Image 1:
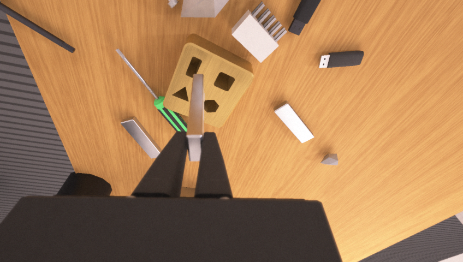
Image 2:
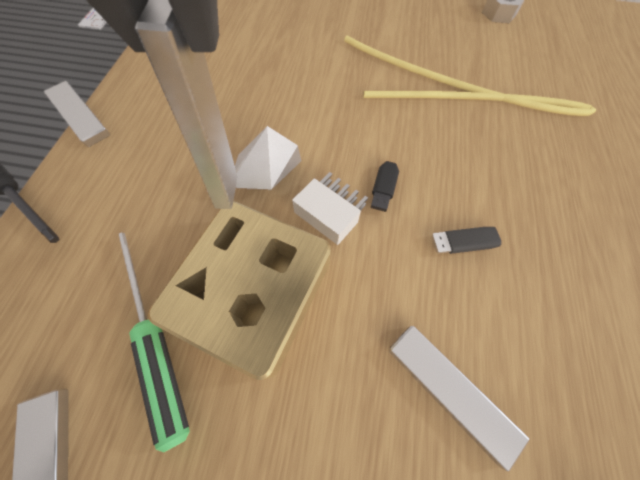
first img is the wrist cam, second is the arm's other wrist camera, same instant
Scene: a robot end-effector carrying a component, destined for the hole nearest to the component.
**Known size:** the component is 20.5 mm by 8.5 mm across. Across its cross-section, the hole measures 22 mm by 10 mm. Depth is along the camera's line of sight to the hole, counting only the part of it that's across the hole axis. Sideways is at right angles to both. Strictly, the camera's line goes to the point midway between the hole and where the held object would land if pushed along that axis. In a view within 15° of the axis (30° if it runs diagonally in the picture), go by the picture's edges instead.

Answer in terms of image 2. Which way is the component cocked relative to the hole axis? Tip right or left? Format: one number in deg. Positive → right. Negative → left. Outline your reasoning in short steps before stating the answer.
Tip at (226, 192)
50 mm back along its center line: (195, 103)
If it were straight, that would be at (182, 108)
The difference has a component of 14.4 px right
At about 3.03 px/mm, that's 14.4 / 3.03 = 4.8 mm
Its rear end leans asin(4.8 / 50) = 6° that way, so its tip points left
=> -6

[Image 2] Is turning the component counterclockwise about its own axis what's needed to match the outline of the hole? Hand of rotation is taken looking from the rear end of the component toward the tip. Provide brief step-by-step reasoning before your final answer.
Across its tip, its midline runs from (220, 192) to (233, 192)
Matched to the hole, that would run from (221, 190) to (232, 195)
So it's rolled about 25° counterclockwise
=> No

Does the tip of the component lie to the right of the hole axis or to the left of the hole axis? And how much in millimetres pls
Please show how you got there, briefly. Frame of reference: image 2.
Tip at (226, 192), hole at (229, 233)
Gap along the axis ≈ 38.5 mm
Pushed straight in, it lands at (245, 227)
Its miss has a component of 16.6 px right
Scale that way ≈ 1.68 px/mm
Offset = 16.6 / 1.68 = 9.9 mm
=> Right, 9.9 mm
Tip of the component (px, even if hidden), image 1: (199, 84)
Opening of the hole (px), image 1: (193, 67)
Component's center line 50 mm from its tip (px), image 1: (196, 119)
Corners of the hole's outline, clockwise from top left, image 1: (192, 55), (202, 60), (194, 78), (185, 74)
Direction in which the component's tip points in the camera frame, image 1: [-0.09, -0.64, 0.77]
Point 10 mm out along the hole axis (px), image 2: (224, 225)
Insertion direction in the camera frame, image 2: [0.00, 0.41, 0.91]
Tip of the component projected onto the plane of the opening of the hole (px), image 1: (202, 64)

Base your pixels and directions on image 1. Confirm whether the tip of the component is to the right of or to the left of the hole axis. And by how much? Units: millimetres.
Right, 8.1 mm

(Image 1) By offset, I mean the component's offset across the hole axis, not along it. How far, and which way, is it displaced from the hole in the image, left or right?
8.1 mm right
